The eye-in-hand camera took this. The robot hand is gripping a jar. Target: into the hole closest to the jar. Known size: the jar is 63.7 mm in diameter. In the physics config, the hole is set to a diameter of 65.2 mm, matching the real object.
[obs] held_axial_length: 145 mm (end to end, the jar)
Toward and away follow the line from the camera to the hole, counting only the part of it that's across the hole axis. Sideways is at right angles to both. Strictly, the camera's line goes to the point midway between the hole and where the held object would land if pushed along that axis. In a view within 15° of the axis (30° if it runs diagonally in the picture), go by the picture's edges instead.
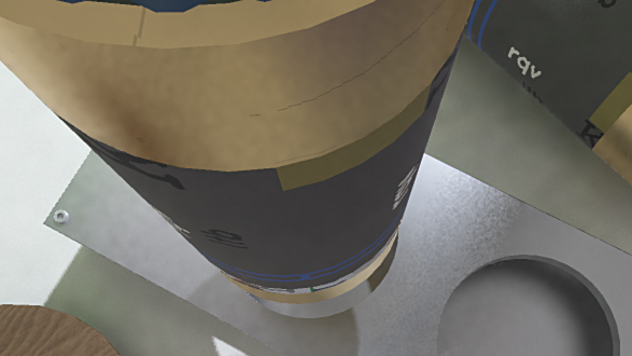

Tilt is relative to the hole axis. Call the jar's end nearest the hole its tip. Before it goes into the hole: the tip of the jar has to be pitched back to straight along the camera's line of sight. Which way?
Toward the lens
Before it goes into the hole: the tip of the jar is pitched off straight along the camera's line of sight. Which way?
Away from the lens
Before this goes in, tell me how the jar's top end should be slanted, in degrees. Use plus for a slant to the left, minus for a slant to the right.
+3.8°
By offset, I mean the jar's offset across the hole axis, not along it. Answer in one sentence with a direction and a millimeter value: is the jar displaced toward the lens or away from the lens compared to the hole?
It is displaced 1.6 mm toward the lens.
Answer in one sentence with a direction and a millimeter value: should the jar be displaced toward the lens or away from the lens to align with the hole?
It should be displaced 1.6 mm away from the lens.
